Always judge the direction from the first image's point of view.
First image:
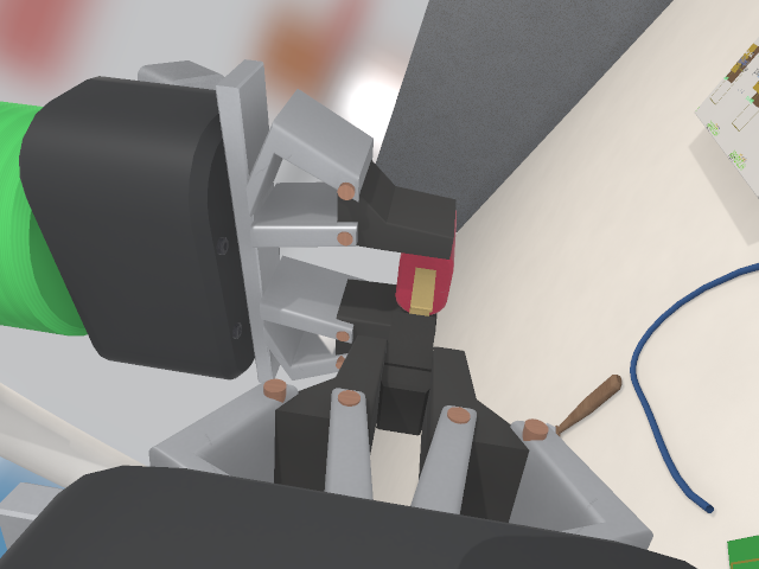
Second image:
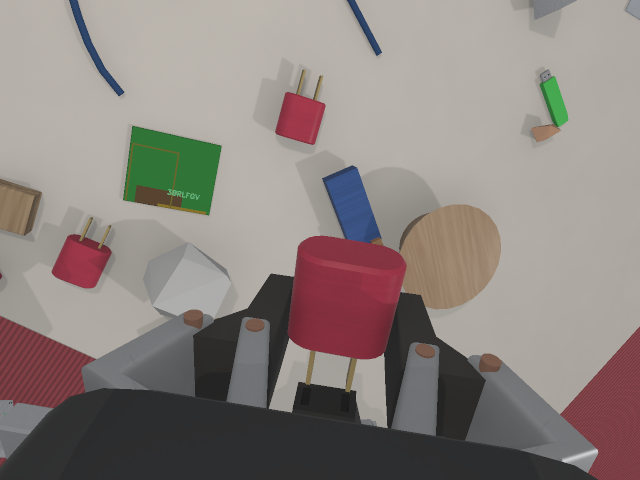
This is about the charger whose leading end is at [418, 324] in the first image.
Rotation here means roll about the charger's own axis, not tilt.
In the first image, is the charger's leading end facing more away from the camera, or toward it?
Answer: toward
